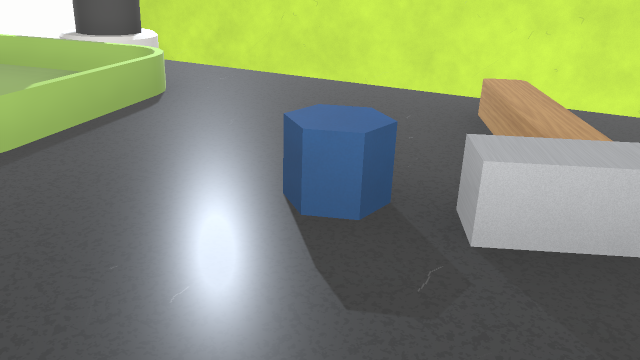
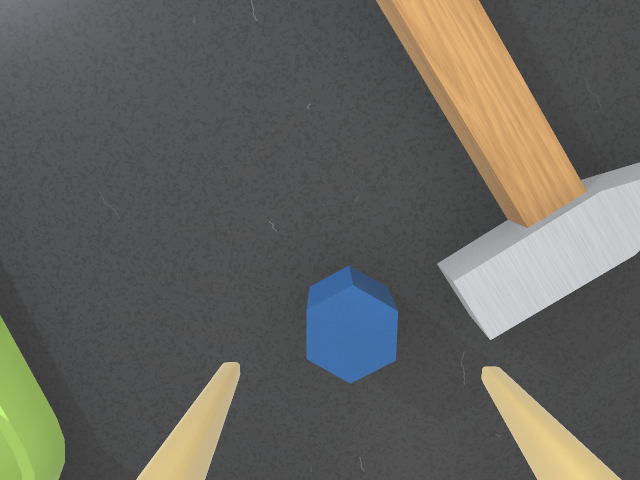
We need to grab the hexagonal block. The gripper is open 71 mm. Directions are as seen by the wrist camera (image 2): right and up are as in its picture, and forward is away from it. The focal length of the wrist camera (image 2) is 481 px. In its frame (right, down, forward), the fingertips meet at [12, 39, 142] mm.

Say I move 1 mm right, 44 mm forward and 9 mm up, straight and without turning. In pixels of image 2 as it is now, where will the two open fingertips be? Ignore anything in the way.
[261, 316] and [445, 319]

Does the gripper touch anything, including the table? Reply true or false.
false

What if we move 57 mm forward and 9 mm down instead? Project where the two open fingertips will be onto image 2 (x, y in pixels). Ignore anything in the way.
[263, 355] and [434, 357]

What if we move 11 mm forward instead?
[245, 360] and [470, 364]

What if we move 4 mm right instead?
[253, 369] and [495, 373]
